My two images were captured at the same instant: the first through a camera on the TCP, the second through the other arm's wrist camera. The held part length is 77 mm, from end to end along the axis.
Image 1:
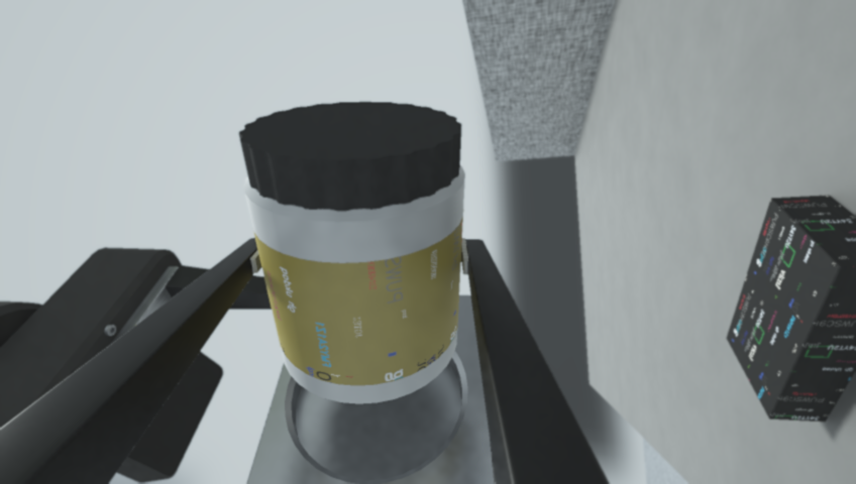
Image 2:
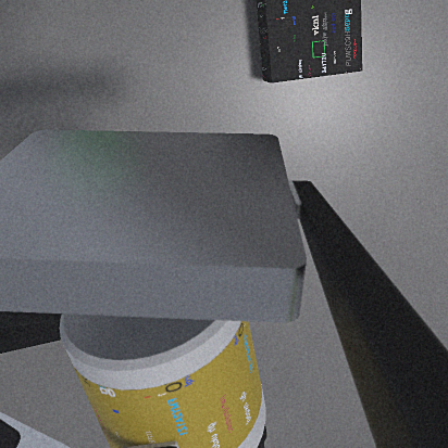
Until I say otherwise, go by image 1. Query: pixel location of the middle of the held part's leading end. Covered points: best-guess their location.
(371, 336)
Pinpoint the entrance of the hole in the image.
(377, 386)
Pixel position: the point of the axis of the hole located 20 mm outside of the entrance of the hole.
(373, 357)
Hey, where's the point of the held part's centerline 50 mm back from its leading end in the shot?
(361, 213)
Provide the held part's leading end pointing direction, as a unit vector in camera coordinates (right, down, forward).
[0.00, 0.86, 0.50]
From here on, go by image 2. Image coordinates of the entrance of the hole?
(128, 226)
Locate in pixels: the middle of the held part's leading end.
(148, 291)
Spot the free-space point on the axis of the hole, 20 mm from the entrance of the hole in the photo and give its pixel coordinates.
(133, 277)
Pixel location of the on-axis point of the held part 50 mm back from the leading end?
(180, 392)
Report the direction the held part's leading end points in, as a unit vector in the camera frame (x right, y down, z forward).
[-0.19, -0.88, -0.44]
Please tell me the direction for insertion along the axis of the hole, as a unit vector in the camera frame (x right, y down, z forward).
[0.00, -0.89, -0.45]
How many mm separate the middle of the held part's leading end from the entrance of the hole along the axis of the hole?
25.4 mm
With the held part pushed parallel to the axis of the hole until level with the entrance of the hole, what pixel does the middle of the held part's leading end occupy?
(144, 227)
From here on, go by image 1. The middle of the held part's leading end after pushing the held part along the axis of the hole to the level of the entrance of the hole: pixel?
(377, 374)
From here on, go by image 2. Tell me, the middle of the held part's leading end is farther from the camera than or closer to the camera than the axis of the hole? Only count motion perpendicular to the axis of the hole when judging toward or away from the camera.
closer
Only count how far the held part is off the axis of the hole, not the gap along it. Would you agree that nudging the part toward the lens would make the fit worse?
Yes
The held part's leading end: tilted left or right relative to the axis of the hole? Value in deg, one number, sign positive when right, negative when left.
-10.9
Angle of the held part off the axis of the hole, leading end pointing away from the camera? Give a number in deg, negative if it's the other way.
2.5
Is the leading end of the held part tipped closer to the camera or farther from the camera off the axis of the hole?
farther
